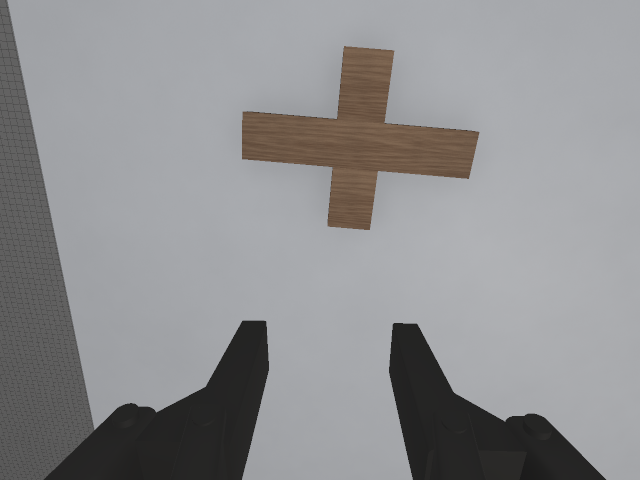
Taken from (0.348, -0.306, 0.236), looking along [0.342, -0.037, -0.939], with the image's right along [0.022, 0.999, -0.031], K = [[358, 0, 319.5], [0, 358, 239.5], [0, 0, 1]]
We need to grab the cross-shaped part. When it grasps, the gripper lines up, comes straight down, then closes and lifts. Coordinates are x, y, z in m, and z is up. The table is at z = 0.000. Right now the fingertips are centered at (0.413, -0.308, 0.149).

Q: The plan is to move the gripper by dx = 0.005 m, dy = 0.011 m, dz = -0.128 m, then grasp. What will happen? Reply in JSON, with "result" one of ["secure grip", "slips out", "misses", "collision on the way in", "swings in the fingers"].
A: {"result": "misses"}

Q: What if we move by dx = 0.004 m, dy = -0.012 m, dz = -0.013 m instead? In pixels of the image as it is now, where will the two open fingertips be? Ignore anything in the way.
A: (238, 332) and (347, 335)

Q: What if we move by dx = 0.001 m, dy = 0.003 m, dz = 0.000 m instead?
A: (277, 350) and (399, 352)

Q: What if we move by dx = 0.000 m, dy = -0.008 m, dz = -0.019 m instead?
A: (252, 312) and (357, 314)

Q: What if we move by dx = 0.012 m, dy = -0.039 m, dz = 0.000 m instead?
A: (146, 379) and (262, 382)

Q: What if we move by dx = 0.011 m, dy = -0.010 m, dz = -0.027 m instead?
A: (256, 326) and (351, 328)

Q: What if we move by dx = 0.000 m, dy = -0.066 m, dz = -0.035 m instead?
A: (117, 290) and (207, 292)

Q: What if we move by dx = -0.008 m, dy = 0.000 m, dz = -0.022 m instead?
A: (276, 285) and (380, 287)
